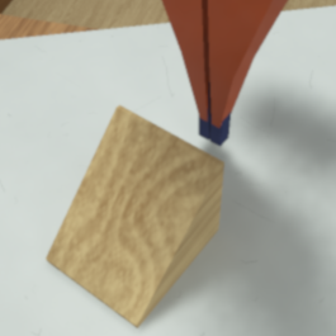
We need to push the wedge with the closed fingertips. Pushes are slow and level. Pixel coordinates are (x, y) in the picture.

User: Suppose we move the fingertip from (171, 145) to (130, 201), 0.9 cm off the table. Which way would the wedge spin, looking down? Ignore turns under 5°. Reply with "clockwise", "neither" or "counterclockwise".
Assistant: counterclockwise
